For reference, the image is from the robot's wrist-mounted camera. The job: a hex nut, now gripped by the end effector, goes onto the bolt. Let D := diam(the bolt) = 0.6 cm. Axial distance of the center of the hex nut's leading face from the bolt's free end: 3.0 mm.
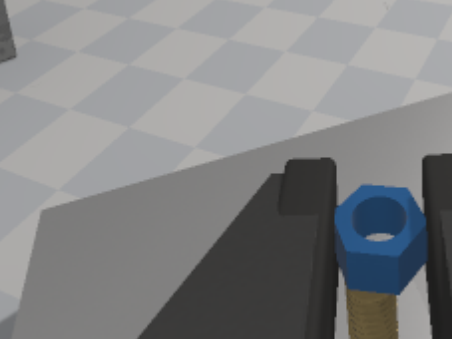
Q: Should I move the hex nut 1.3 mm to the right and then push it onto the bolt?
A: No. That move goes the wrong way. Swing the hex nut's top 4° toward the viewer, pivoting on its bottom. Move the hex nut 1.3 mm to the left. Then guide it straight on.
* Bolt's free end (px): (370, 277)
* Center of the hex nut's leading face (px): (380, 256)
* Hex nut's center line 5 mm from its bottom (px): (379, 218)
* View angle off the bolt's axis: 40°
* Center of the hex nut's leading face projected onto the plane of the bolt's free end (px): (381, 276)
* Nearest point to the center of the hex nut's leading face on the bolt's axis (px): (368, 256)
